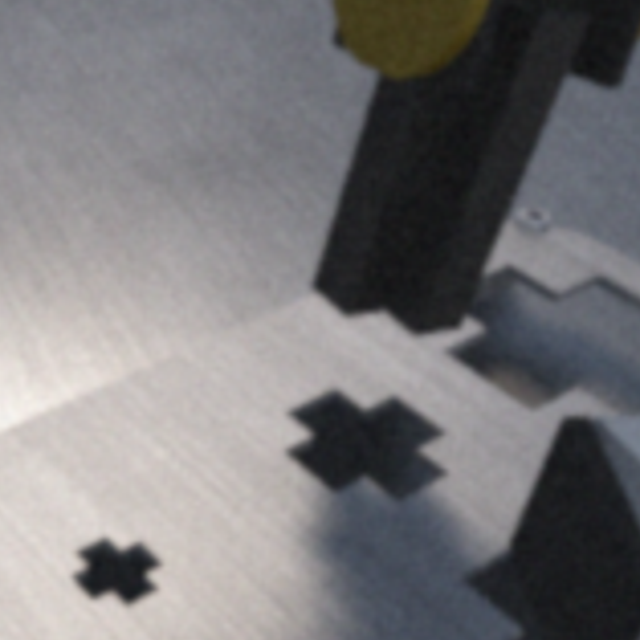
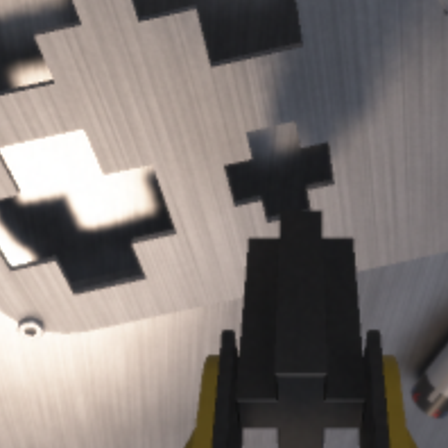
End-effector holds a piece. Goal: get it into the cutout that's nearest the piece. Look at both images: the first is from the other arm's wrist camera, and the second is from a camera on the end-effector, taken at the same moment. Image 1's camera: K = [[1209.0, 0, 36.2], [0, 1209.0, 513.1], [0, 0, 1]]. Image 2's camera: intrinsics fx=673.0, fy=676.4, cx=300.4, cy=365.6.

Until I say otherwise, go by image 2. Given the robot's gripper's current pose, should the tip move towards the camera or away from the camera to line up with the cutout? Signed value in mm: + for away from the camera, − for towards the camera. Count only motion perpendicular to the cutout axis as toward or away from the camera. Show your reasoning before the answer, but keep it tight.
Image 2: tip at [300, 252], cutout at [280, 175]
Image 1: tip at [387, 295], cutout at [365, 442]
Let g be the gap along the axis, d the offset away from image 2's camera, and s the offset to the right in image 2
s ≈ 0.2 mm
In image 2 it looks 14.4 mm out along the axis: 0.53 g + 0.85 d = 14.4
In image 1 it looks 18.6 mm out along the axis: 0.77 g + 0.35 d - 0.54 s = 18.6
Solving: g = 23.2 mm, d = 2.5 mm
So: -2.5
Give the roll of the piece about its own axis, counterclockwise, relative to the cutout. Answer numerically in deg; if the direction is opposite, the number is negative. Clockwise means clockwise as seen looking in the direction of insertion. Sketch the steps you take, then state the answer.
Across its tip, its midline runs from [251, 252] to [349, 252]
Matched to the cutout, that would run from [252, 257] to [349, 246]
So it's rolled about 9° clockwise
So: -9
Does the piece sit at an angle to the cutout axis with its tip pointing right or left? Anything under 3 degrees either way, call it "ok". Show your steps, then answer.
Tip at [300, 252]
30 mm back along its center line: [300, 373]
If it were straight, that would be at [330, 368]
The difference has a component of 29.8 px left
At about 6.28 px/mm, that's 29.8 / 6.28 = 4.7 mm
Its back end leans asin(4.7 / 30) = 9° that way, so its tip points right
So: right
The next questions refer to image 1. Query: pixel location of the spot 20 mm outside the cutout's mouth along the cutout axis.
[397, 325]
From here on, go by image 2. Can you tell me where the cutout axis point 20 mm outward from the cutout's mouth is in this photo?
[294, 232]
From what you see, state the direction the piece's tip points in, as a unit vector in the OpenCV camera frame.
[0.00, -0.75, 0.66]
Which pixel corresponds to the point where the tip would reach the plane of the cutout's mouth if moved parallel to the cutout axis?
[283, 184]
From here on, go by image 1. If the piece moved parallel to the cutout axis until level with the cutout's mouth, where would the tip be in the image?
[352, 433]
